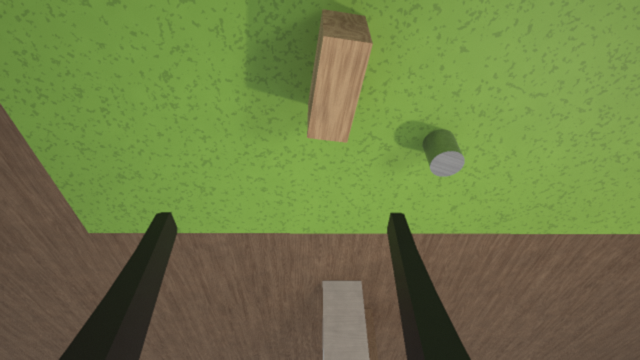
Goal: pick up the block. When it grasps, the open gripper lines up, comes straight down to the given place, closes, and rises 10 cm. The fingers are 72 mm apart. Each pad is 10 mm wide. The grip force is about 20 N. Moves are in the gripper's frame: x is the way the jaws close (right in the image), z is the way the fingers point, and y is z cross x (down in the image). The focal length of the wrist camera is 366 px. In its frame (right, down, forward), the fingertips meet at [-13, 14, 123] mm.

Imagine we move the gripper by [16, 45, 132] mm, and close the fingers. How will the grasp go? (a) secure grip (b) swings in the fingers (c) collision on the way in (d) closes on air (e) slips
a
